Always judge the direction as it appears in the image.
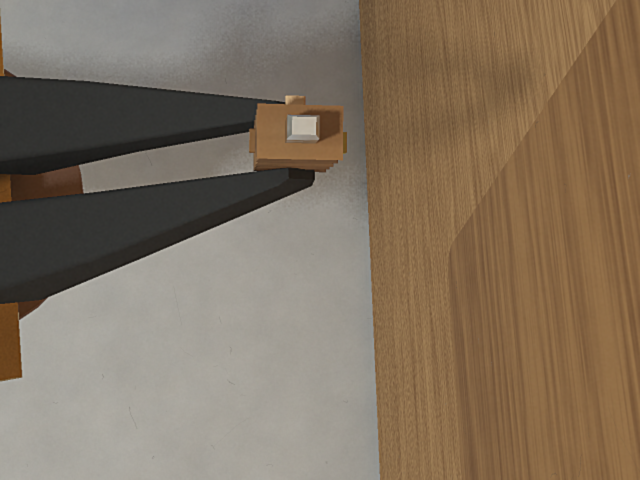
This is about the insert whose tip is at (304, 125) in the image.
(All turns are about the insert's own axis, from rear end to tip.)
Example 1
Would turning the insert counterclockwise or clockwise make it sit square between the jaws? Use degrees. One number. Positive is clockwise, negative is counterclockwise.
-4.2
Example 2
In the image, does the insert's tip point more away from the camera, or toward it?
toward
